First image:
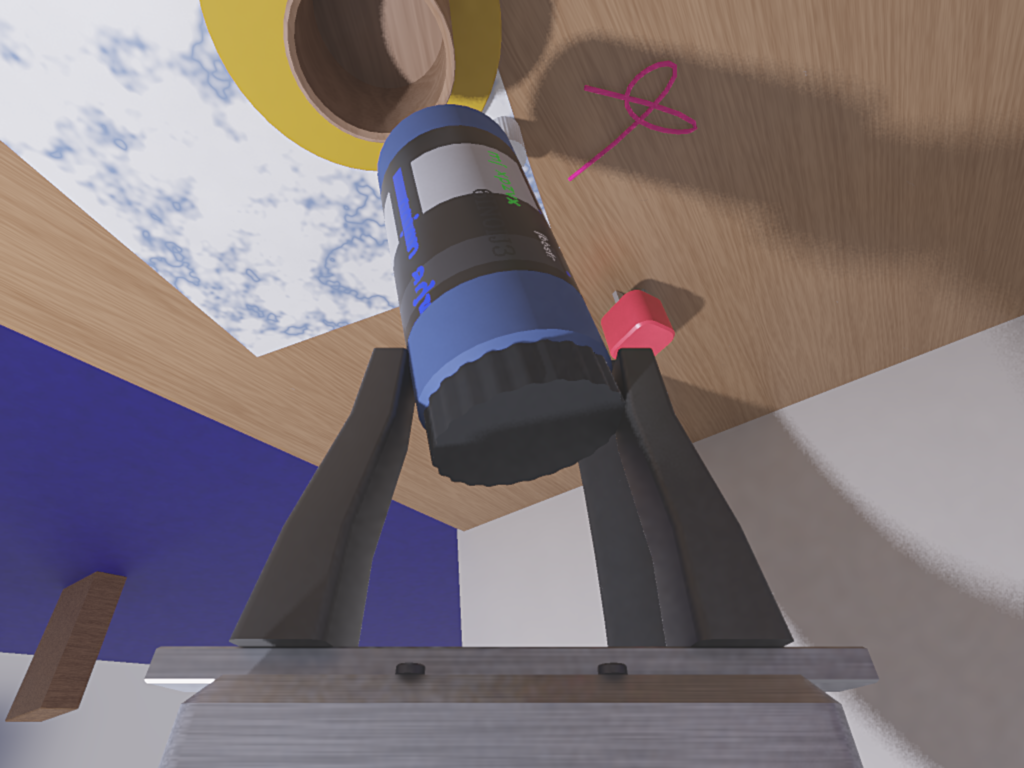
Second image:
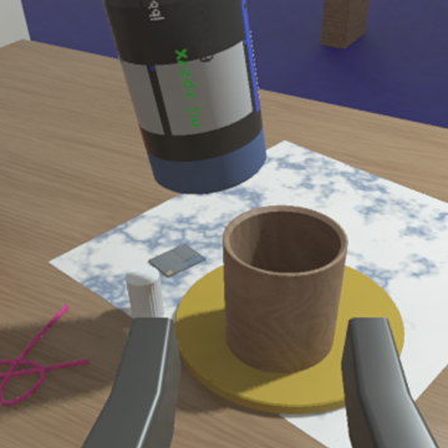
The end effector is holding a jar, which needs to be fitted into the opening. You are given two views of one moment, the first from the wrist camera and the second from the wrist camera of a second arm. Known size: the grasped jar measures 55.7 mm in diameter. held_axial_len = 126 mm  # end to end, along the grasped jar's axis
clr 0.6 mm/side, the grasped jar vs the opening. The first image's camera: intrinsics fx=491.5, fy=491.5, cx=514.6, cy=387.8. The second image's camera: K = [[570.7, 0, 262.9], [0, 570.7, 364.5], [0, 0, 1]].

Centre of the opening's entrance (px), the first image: (372, 59)
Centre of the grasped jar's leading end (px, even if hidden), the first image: (447, 173)
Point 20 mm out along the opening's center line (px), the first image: (369, 79)
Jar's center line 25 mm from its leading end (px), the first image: (459, 210)
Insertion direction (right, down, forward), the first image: [-0.11, -0.78, 0.62]
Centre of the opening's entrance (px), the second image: (285, 237)
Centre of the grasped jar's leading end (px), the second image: (210, 166)
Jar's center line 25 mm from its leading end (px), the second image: (199, 115)
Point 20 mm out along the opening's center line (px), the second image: (287, 201)
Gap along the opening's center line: 29.5 mm
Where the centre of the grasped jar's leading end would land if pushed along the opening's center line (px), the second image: (213, 220)
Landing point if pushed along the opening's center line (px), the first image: (445, 140)

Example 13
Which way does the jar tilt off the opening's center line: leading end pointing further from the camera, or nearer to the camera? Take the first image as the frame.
Nearer

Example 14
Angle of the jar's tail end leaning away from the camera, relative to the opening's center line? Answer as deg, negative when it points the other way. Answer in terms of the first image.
2

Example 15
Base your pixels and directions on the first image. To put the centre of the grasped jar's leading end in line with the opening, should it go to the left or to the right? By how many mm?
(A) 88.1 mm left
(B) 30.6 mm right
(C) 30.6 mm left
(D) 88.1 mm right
C

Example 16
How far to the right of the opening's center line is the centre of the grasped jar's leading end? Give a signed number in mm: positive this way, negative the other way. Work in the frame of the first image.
30.6

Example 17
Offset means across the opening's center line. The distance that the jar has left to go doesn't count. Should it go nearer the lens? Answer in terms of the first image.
Yes

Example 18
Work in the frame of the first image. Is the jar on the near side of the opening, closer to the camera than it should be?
No

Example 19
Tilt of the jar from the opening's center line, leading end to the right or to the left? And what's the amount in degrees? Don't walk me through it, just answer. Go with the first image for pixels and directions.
Left, 9°

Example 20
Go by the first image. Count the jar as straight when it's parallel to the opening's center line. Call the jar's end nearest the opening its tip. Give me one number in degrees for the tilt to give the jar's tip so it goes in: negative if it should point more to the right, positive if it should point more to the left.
-9°

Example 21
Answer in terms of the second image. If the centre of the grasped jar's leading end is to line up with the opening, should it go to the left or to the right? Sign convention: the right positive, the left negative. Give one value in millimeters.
37.3

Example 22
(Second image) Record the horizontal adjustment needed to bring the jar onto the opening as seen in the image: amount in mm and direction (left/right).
37.3 mm right

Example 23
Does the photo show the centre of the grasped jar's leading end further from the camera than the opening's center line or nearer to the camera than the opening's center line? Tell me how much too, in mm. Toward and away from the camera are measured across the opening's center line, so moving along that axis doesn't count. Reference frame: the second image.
Further, 15.2 mm
